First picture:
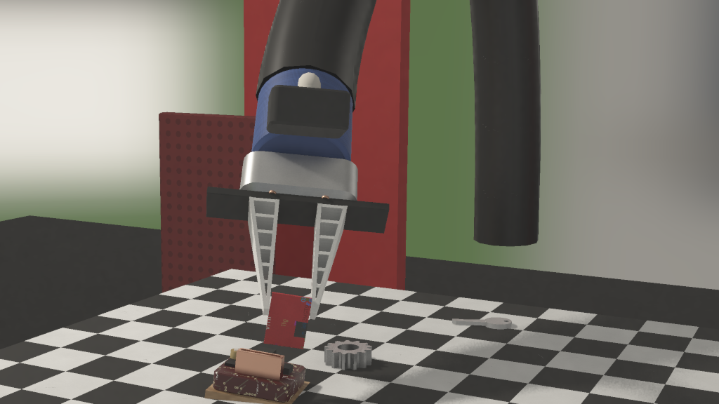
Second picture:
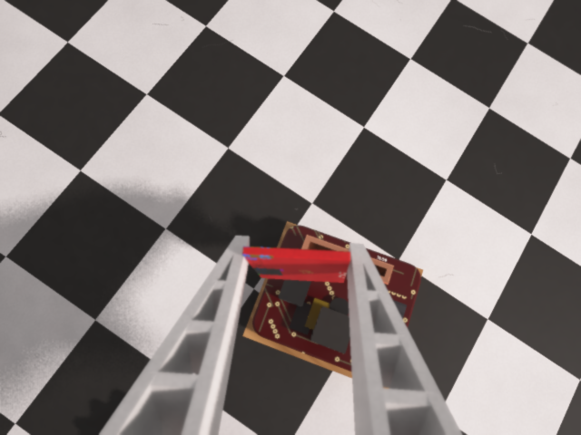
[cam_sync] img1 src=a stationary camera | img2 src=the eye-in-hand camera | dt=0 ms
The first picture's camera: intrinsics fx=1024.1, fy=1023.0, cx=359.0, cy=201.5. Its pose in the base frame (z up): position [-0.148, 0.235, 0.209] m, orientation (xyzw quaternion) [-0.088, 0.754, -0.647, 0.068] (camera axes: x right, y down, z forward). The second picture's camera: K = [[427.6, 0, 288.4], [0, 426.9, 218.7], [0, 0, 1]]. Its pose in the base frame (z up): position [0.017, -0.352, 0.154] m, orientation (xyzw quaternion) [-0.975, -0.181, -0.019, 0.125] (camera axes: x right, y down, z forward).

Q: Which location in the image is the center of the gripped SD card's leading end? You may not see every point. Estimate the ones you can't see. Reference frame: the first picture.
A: [283, 345]
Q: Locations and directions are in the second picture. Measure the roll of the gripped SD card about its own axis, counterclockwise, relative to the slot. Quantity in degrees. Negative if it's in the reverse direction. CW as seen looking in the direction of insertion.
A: 16.5
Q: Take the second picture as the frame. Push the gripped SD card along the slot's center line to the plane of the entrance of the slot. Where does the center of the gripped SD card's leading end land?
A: [302, 278]
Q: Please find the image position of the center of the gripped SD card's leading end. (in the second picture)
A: [302, 276]
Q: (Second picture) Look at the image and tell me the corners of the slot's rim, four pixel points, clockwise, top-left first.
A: [310, 241], [387, 268], [384, 277], [307, 249]
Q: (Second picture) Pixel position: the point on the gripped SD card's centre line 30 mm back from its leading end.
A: [296, 255]
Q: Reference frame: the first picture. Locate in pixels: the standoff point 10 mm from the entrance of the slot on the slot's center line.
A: [262, 336]
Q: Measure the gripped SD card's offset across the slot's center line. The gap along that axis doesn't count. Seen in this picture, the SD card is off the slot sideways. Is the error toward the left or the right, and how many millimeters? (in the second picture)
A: Toward the left, 14 mm
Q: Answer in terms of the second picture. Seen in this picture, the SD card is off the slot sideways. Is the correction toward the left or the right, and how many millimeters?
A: Toward the right, 14 mm
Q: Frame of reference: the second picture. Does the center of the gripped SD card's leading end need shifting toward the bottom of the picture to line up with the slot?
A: no
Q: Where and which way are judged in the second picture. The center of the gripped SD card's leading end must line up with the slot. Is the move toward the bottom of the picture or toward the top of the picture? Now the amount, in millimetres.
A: up, 6 mm
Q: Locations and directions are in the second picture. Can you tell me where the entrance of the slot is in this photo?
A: [346, 259]
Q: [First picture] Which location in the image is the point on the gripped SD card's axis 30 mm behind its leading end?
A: [291, 298]
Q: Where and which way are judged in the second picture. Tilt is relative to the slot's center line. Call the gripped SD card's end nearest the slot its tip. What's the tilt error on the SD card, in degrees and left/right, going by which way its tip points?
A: 3.8° right
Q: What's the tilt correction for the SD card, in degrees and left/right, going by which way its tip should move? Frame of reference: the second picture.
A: 3.8° left
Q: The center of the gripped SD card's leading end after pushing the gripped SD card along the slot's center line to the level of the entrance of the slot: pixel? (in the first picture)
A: [283, 351]
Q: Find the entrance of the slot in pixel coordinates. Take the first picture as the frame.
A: [260, 352]
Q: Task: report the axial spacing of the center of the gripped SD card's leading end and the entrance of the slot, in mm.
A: 3 mm
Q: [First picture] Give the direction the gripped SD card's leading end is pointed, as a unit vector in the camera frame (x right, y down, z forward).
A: [-0.18, 0.97, 0.19]
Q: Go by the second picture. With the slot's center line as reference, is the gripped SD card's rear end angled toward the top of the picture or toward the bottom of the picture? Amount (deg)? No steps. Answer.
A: up, 1.4°
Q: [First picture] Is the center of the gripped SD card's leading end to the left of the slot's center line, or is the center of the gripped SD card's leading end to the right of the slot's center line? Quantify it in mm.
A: right, 13 mm
